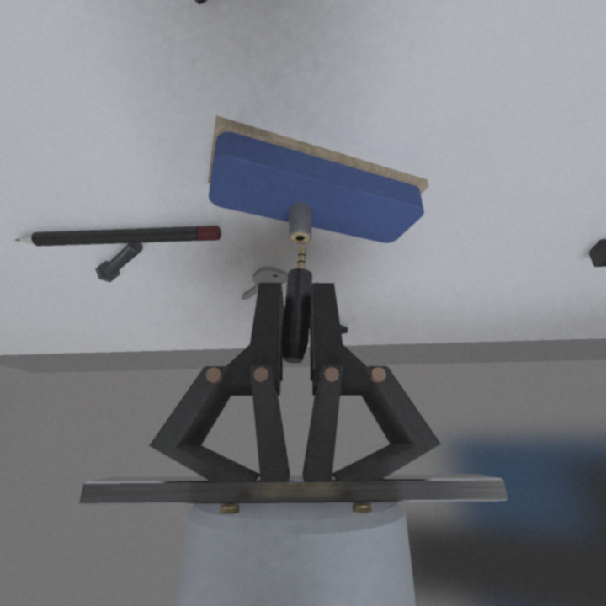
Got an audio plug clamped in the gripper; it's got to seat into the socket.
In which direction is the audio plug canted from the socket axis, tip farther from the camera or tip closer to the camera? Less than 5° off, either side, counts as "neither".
neither
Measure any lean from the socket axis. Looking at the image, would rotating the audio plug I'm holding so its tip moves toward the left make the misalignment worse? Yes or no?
No
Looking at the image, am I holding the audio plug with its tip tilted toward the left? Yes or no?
No
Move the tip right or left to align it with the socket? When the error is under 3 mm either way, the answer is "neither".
neither
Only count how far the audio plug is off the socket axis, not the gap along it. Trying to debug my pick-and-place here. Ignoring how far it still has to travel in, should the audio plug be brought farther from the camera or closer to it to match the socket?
Closer
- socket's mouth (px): [300, 237]
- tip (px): [302, 247]
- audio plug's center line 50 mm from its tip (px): [293, 358]
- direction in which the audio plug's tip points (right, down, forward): [0.07, -0.89, 0.45]
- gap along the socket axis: 3 mm
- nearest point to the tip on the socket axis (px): [300, 244]
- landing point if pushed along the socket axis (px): [302, 241]
